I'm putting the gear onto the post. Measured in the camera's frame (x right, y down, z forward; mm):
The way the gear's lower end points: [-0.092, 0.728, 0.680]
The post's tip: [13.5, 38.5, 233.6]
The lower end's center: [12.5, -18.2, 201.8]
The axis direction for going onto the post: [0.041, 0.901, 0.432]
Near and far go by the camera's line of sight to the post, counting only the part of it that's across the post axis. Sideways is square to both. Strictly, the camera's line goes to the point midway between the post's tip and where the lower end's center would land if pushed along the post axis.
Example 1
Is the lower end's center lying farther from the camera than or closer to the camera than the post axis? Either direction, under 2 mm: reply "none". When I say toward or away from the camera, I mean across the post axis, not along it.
Closer
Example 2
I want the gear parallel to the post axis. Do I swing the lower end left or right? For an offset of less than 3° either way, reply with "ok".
Right
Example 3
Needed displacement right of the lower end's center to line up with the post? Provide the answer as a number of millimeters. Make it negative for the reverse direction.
-1.9
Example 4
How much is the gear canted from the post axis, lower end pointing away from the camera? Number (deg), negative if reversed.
17
